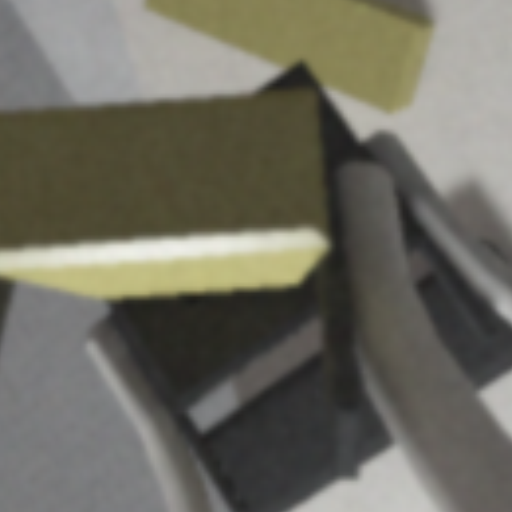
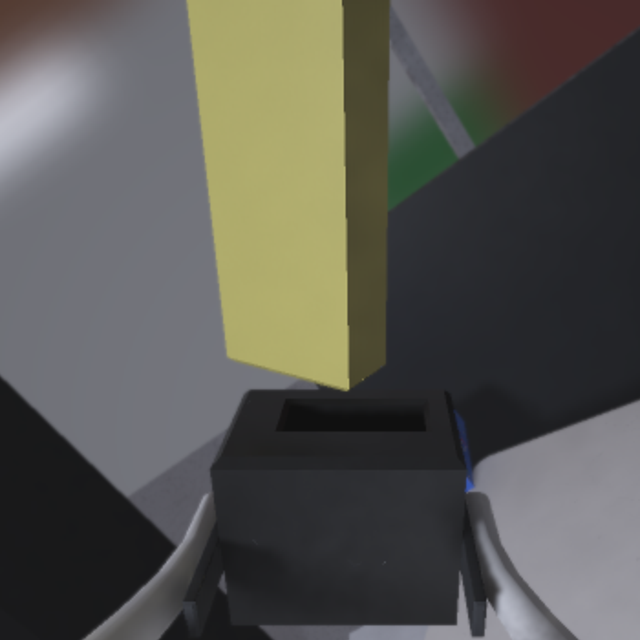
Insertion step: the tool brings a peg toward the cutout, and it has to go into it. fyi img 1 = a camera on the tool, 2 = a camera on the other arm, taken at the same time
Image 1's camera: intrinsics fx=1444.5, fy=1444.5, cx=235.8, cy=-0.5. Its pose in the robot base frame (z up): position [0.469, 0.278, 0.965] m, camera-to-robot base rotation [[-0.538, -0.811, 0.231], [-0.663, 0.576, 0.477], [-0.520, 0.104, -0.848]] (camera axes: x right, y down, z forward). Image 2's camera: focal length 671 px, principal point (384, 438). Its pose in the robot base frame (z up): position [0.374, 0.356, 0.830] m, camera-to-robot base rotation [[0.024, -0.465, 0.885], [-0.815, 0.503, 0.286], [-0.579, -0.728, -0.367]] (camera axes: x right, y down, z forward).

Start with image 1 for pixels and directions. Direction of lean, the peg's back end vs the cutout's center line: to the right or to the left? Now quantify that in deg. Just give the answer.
1.7 degrees right

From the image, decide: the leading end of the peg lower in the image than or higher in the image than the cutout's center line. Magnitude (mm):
6.4 mm lower

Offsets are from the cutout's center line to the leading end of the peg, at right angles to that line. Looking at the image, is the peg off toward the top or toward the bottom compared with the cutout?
It's off toward the bottom of the image.

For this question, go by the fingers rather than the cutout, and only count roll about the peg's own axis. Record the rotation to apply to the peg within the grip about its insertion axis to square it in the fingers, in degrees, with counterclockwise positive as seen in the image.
-3.9°

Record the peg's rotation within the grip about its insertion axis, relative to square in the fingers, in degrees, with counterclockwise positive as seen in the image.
+3.9°

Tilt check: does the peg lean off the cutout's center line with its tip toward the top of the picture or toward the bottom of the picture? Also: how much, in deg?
1.4 degrees up

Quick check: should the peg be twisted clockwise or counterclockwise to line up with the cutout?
counterclockwise

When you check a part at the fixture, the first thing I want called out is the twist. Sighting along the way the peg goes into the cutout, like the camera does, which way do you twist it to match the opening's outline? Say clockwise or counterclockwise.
counterclockwise
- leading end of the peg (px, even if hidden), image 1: (195, 245)
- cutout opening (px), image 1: (244, 207)
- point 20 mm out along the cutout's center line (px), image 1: (239, 190)
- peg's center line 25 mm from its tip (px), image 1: (187, 233)
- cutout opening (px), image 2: (355, 414)
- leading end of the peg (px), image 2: (306, 366)
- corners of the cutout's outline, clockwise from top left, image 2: (289, 400), (423, 400), (426, 429), (281, 429)
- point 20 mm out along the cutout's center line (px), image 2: (353, 315)
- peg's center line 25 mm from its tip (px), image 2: (298, 229)
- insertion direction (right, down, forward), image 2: [0.00, 0.89, 0.46]
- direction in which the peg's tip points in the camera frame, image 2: [-0.01, 0.87, 0.50]
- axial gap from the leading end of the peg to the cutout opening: 10.7 mm
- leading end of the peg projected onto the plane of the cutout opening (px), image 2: (308, 418)
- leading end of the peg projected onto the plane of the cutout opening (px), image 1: (199, 251)
